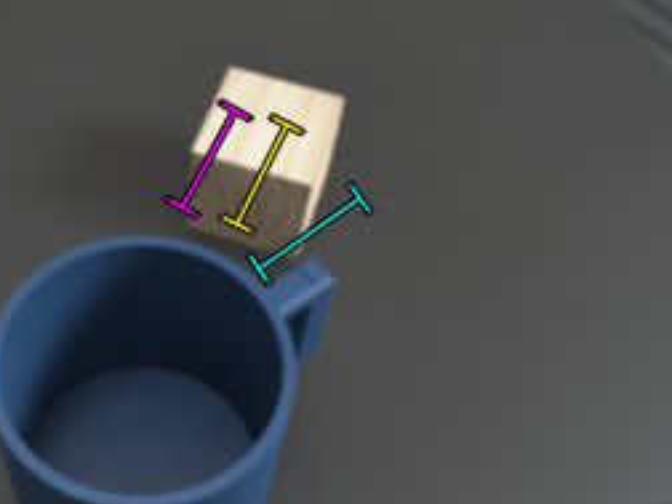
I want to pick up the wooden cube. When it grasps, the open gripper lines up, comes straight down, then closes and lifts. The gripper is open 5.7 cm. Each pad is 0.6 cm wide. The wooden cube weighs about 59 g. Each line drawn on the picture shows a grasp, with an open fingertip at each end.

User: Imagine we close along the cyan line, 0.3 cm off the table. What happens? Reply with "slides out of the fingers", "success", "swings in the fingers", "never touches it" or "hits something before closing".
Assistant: slides out of the fingers
